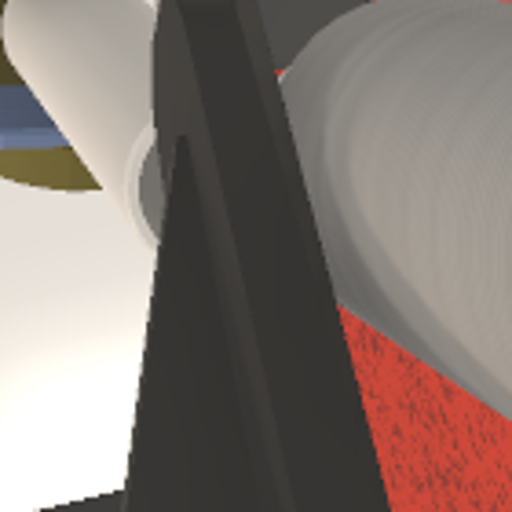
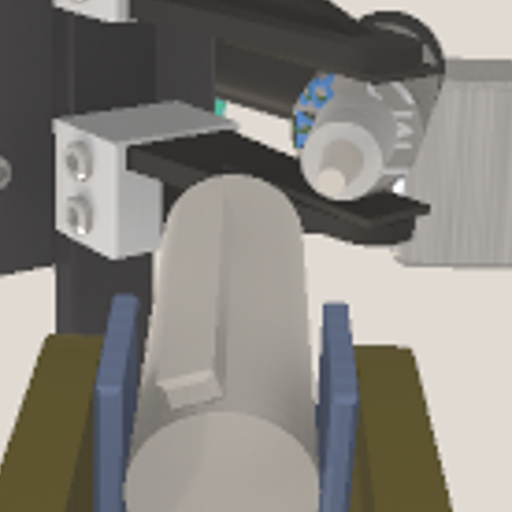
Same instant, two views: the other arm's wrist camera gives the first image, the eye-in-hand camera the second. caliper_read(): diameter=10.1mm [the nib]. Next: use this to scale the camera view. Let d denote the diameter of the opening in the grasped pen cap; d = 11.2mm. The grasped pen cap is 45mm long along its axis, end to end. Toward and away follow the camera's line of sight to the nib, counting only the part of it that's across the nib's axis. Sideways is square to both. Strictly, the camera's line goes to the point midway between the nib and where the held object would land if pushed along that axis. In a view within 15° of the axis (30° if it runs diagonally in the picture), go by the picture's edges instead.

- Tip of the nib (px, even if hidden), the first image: [298, 116]
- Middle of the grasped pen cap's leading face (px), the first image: [216, 186]
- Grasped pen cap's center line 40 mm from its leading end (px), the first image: [81, 39]
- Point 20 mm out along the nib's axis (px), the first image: [216, 86]
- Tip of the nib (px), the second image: [330, 182]
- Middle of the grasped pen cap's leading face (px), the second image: [233, 238]
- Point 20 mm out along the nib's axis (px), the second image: [300, 243]
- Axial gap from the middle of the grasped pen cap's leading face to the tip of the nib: 18.5 mm
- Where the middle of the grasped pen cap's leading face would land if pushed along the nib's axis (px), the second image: [269, 183]
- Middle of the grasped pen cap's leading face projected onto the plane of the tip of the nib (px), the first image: [294, 231]
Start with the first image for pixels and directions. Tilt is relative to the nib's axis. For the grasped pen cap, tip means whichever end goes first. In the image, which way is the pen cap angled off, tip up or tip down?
Tip down
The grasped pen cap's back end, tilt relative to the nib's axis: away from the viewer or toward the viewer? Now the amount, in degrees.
Toward, 8°
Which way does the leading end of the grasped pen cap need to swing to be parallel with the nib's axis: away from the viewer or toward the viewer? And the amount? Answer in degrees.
Toward, 8°
